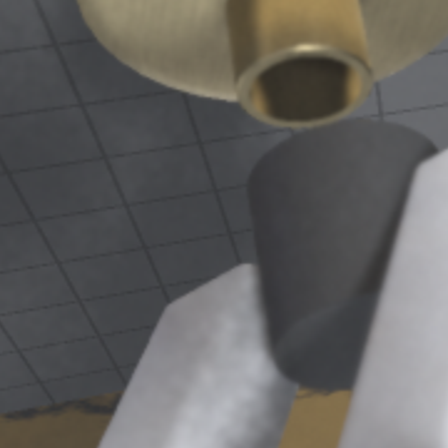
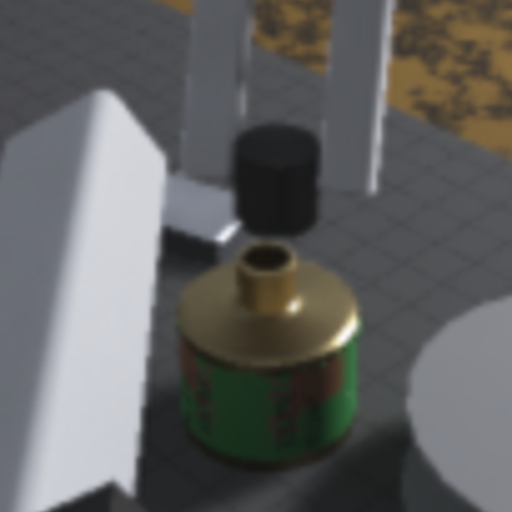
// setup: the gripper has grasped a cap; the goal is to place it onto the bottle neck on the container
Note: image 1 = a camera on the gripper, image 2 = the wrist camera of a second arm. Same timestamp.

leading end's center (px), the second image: (276, 216)
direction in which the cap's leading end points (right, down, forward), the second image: [-0.01, 0.85, 0.52]
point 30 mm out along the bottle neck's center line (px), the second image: (264, 153)
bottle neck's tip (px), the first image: (306, 89)
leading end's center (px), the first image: (345, 176)
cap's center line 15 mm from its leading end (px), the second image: (277, 163)
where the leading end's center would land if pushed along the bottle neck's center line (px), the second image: (276, 260)
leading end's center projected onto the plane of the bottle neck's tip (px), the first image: (328, 80)
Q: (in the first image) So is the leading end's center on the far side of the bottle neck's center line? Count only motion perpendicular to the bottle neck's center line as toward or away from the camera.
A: no
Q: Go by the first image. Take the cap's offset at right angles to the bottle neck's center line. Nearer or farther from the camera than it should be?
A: nearer
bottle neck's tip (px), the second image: (266, 257)
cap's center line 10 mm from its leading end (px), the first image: (361, 255)
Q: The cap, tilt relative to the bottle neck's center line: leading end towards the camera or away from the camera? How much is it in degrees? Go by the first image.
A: 1° away
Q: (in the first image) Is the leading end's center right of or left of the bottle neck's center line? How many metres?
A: 0.0026 m right
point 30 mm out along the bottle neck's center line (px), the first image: (345, 326)
